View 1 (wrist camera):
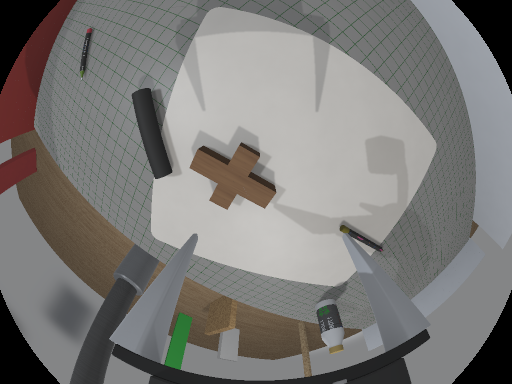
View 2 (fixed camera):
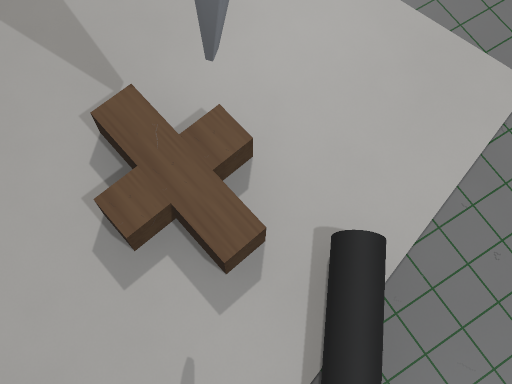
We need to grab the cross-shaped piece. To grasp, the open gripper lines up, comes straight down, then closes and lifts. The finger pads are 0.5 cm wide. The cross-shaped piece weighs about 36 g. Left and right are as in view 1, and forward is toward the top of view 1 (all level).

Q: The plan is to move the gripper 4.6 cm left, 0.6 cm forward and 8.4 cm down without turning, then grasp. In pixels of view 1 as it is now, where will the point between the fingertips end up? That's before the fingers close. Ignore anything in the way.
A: (225, 182)

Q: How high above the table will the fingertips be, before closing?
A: 0.7 cm

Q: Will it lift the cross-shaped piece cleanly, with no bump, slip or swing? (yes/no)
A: yes
